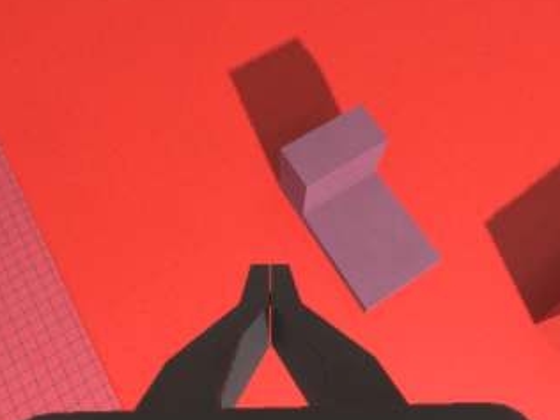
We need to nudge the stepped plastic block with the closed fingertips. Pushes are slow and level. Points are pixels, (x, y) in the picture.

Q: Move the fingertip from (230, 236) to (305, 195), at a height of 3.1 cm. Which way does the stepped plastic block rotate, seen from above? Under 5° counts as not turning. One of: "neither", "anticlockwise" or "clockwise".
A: neither
